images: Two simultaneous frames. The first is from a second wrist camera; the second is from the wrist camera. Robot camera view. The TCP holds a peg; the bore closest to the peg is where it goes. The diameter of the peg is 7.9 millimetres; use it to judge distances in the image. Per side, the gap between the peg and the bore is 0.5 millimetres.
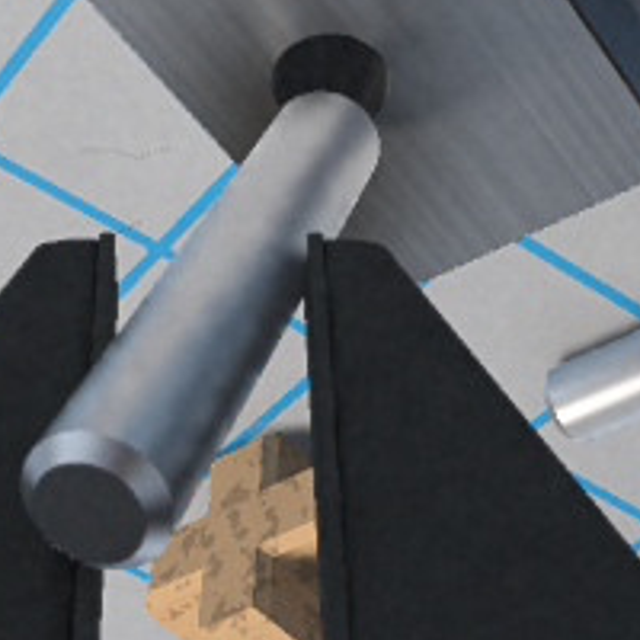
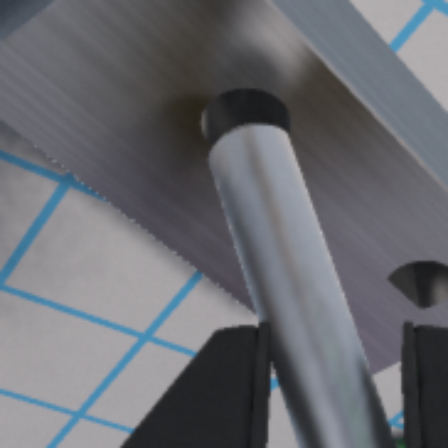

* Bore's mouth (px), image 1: [330, 83]
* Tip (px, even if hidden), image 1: [329, 137]
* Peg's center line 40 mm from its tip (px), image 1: [143, 429]
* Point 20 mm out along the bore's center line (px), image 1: [326, 267]
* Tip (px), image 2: [246, 142]
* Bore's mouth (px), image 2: [246, 123]
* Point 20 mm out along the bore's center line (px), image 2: [250, 274]
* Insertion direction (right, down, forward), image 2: [-0.07, -0.76, 0.65]
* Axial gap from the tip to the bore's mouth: 4.5 mm
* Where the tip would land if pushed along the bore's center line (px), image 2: [245, 111]
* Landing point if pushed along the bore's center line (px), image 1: [329, 100]
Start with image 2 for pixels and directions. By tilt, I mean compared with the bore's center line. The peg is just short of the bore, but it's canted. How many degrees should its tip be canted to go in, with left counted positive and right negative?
-14°
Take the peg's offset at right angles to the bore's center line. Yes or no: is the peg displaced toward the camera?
Yes
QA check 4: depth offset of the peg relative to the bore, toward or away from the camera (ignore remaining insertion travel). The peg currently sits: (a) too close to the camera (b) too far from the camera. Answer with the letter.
a
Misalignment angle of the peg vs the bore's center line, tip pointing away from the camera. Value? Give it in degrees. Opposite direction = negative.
-15
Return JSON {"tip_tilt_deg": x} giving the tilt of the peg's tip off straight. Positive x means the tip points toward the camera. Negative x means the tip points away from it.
{"tip_tilt_deg": 15}
